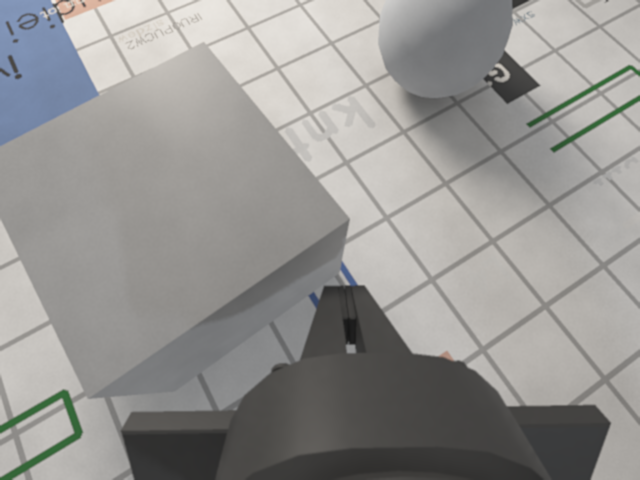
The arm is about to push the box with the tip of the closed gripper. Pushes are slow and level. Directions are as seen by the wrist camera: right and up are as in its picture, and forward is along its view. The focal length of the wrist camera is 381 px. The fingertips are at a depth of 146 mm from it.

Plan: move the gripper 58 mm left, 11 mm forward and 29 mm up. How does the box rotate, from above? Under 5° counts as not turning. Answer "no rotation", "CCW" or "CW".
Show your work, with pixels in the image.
The push goes from (343, 297) to (200, 222).
In the image, it goes mostly left.
The center of mass is at (188, 226). Projected to the push's height, it's at (175, 212).
The push's line passes through the center of mass.
Pushing left, through the center of mass, slides it with almost no turn.
Answer: no rotation
